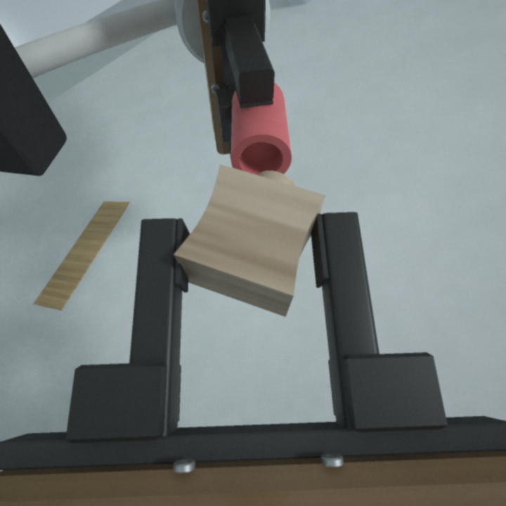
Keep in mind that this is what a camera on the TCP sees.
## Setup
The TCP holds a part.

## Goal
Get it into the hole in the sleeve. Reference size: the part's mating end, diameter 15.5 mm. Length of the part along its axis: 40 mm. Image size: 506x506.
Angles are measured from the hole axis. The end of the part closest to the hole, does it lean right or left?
It leans right.
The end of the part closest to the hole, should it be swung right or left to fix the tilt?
It should be swung left.
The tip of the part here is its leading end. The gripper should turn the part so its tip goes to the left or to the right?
So the tip goes to the left.
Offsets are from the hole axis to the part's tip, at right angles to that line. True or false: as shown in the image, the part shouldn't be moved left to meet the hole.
False
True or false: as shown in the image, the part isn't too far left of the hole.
True
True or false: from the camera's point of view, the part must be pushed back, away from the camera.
False
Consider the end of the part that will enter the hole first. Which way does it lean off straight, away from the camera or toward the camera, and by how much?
Toward the camera, 6.8°
